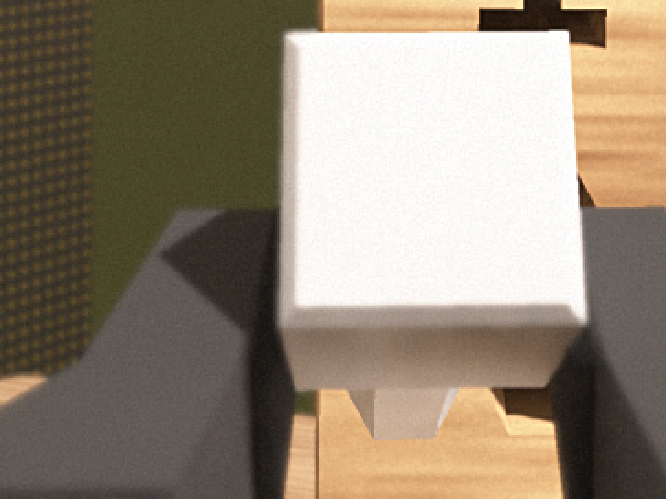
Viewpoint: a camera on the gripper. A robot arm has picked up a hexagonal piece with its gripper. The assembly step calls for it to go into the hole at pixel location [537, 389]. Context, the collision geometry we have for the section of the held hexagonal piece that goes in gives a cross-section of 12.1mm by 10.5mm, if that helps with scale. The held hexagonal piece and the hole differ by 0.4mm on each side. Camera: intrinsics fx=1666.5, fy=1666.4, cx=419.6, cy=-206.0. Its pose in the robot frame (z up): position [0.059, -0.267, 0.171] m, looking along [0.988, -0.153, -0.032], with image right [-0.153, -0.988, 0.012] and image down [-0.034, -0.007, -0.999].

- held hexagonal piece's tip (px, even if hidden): (402, 385)
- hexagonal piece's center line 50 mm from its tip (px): (414, 290)
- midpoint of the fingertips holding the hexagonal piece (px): (422, 281)
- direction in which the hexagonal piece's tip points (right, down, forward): [-0.03, 0.46, 0.89]
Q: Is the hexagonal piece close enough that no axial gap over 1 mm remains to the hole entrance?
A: no
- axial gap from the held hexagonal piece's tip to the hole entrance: 29.0 mm
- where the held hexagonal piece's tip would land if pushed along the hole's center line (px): (402, 292)
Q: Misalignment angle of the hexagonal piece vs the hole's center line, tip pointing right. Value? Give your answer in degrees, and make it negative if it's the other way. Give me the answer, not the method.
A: -4
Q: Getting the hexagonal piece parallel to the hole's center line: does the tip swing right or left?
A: right
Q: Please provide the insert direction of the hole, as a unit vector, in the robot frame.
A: [0.99, -0.14, 0.00]
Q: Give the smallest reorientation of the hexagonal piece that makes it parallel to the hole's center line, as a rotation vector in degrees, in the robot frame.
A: [-4, -29, -1]
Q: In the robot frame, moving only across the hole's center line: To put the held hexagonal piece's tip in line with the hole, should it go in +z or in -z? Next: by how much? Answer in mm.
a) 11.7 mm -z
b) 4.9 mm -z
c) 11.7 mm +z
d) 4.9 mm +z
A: a
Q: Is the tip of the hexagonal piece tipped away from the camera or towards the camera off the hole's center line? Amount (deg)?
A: away, 29°
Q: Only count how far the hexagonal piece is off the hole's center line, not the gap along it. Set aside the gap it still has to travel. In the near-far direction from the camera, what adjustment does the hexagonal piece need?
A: Move it farther from the camera.
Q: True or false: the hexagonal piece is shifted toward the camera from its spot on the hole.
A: True
